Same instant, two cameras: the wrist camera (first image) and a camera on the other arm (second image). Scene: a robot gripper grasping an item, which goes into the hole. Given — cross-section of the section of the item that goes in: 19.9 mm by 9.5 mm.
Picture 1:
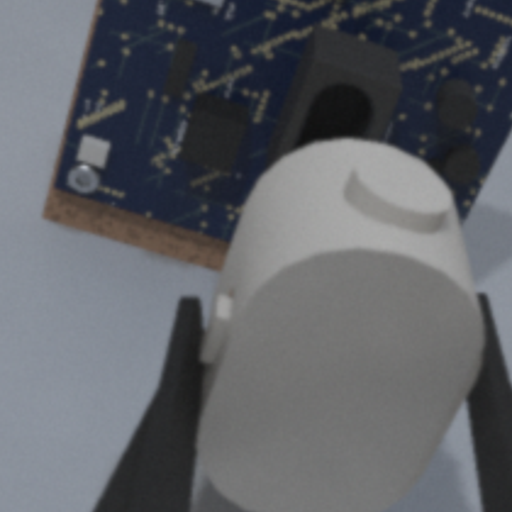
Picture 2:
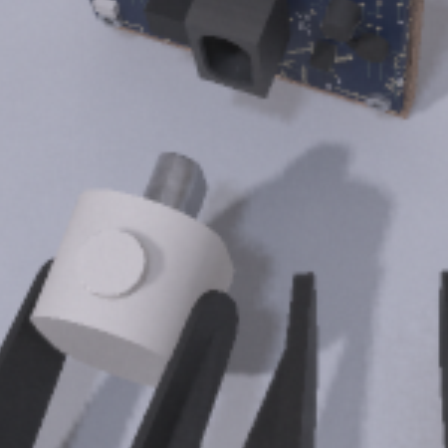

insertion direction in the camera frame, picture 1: [0.01, -0.59, 0.81]
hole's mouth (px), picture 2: (226, 62)
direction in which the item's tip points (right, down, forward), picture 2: [0.30, -0.92, 0.27]
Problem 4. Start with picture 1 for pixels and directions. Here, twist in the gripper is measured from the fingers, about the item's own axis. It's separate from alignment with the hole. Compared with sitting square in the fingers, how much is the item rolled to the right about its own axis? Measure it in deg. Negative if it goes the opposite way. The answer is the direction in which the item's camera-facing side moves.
+20.1
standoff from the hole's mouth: 26.1 mm
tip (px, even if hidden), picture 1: (327, 224)
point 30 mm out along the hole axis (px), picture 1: (332, 227)
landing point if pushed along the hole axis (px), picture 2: (227, 65)
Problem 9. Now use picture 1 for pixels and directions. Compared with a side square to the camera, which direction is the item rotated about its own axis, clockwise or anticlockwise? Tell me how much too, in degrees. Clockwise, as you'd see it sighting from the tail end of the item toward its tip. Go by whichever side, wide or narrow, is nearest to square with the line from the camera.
clockwise, 22.0°
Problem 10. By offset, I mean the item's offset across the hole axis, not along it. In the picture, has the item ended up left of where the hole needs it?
Yes
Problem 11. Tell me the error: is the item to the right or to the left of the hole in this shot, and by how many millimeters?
To the left, 0.8 millimeters
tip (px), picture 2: (184, 170)
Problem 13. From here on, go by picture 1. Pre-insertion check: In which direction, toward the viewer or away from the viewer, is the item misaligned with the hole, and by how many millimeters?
Away from the viewer, 1.8 mm
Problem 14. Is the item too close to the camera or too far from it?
Too far
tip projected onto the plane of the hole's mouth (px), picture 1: (326, 149)
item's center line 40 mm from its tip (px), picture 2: (119, 343)
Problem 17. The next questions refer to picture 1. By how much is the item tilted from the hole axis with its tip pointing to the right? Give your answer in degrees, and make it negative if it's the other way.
-1.5
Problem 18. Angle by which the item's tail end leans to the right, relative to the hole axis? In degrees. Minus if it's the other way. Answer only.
+1.5
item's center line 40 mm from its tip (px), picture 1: (335, 385)
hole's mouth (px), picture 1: (331, 140)
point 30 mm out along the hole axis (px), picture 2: (177, 183)
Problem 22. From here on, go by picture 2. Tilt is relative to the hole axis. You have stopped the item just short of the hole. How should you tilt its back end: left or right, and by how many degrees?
Left, 1.5°
